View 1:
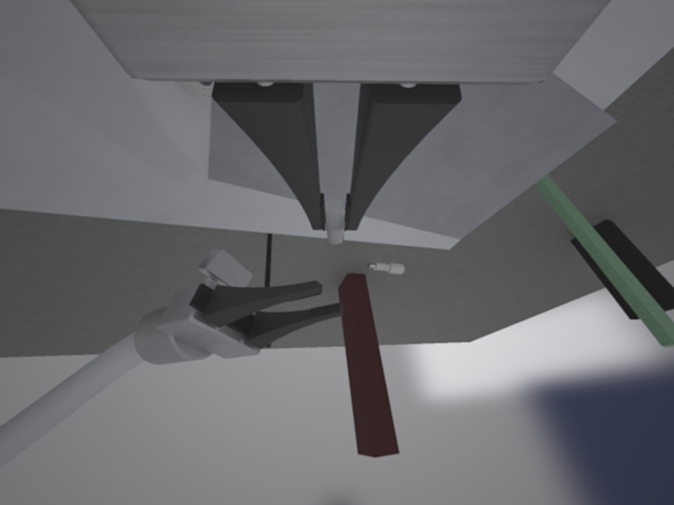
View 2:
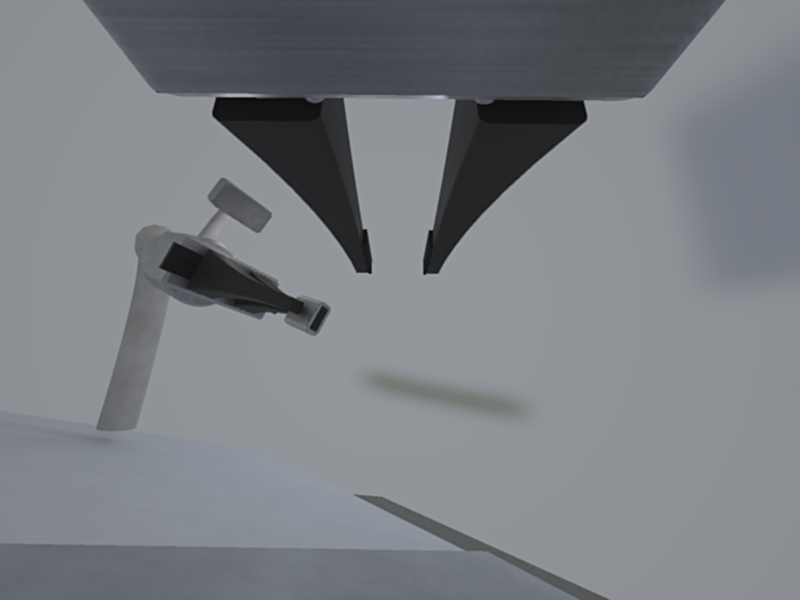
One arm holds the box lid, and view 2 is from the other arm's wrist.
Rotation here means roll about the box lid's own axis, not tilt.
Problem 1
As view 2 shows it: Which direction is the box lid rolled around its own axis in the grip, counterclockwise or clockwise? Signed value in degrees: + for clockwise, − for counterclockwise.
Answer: 6.4

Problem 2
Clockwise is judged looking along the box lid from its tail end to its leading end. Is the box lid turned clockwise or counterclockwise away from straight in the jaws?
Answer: counterclockwise

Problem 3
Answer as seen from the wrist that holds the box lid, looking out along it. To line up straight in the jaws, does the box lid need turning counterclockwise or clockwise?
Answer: clockwise
